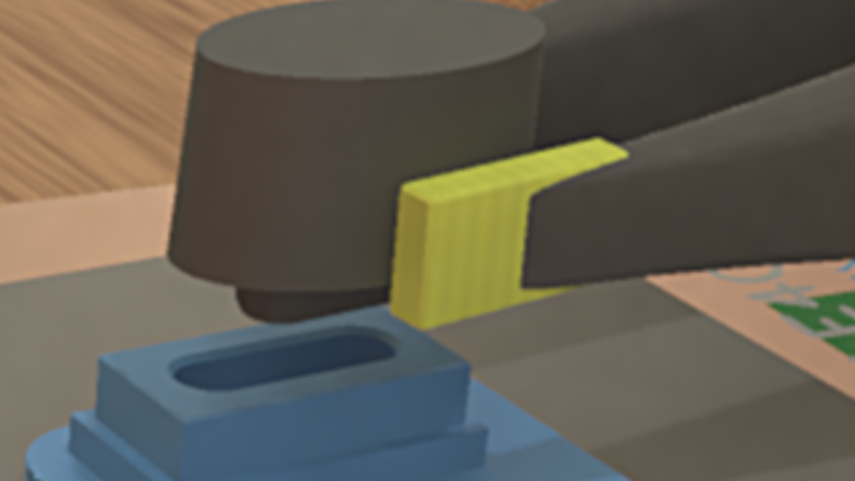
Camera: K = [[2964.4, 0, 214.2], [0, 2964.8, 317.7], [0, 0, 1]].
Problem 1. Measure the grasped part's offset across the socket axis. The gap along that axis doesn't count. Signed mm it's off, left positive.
-5.5 mm
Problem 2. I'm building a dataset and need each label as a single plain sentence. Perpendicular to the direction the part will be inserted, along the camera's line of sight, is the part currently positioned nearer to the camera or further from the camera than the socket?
It is positioned nearer to the camera.
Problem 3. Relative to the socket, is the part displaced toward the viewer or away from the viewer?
Toward the viewer
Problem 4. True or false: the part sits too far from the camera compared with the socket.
False
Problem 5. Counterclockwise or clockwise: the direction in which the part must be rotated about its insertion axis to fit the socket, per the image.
clockwise
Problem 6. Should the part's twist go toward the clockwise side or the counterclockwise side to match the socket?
clockwise
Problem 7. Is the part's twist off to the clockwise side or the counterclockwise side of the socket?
counterclockwise
